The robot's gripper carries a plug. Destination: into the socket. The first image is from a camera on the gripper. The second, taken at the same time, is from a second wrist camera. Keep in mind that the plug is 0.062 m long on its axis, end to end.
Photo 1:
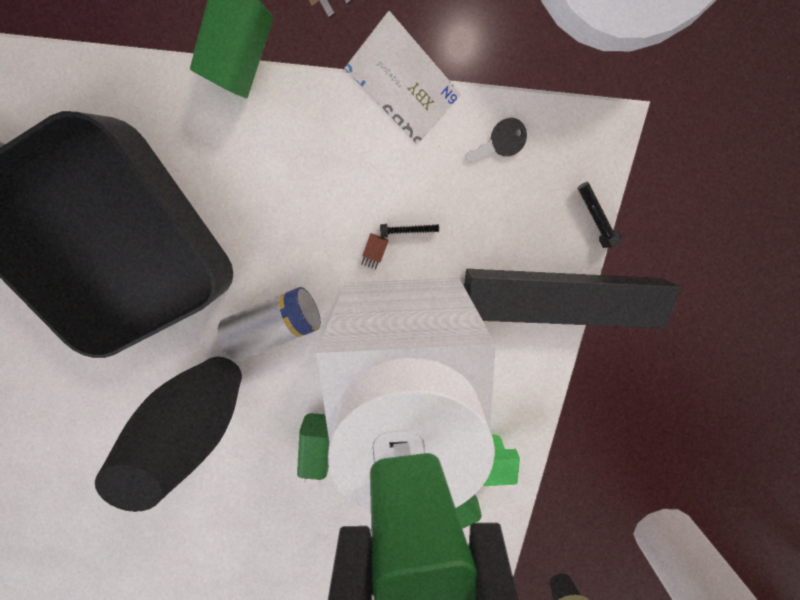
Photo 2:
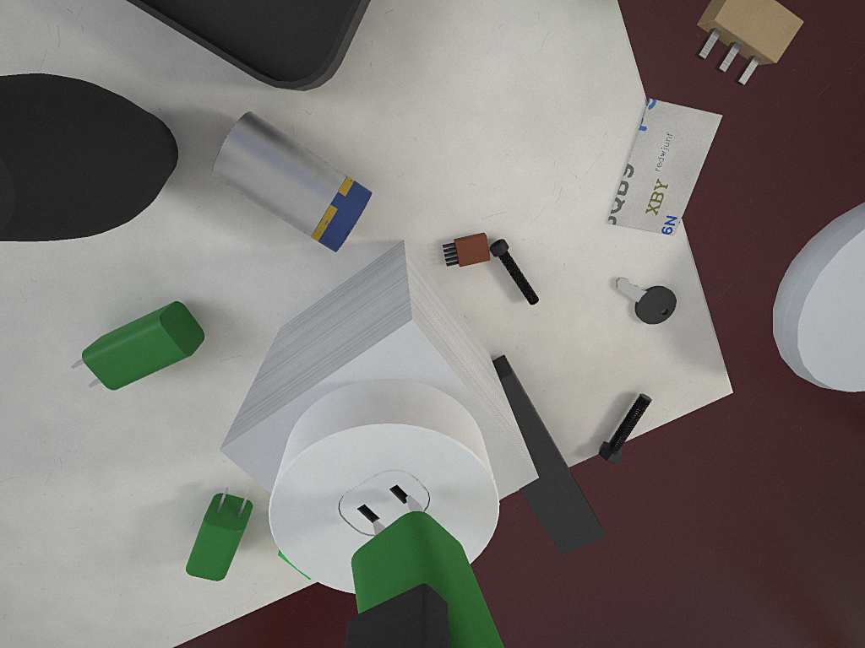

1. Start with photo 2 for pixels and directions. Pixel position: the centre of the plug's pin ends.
(396, 513)
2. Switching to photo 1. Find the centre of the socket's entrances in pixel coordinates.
(399, 455)
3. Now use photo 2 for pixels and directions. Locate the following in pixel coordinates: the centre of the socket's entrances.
(384, 504)
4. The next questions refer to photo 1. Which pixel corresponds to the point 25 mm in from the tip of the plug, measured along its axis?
(409, 501)
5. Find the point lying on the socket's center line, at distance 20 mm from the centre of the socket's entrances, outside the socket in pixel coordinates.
(399, 495)
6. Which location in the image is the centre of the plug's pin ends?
(401, 457)
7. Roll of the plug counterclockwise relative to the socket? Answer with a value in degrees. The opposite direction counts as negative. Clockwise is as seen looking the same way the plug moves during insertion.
0
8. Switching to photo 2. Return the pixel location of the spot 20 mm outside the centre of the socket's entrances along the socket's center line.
(383, 557)
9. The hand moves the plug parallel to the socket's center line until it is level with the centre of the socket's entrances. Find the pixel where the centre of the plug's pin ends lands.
(396, 500)
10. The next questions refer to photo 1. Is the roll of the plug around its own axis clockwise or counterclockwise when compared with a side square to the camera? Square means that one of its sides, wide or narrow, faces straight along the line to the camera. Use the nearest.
clockwise
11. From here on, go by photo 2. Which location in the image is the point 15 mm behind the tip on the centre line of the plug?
(407, 552)
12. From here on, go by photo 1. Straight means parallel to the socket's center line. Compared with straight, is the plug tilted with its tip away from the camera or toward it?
It's tilted with its tip away from the camera.
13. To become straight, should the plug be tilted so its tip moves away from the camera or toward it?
It should be tilted so its tip moves toward the camera.
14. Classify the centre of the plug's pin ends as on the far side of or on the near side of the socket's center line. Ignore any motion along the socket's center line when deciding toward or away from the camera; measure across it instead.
near side
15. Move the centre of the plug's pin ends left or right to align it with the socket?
left
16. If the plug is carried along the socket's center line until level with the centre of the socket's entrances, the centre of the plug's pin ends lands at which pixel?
(401, 448)
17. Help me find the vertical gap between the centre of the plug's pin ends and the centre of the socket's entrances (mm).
5 mm
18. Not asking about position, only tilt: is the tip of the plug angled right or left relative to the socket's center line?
left
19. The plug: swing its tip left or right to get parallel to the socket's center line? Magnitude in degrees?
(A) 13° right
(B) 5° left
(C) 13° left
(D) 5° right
D
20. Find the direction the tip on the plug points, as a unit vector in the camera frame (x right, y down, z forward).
[-0.13, -0.20, 0.97]
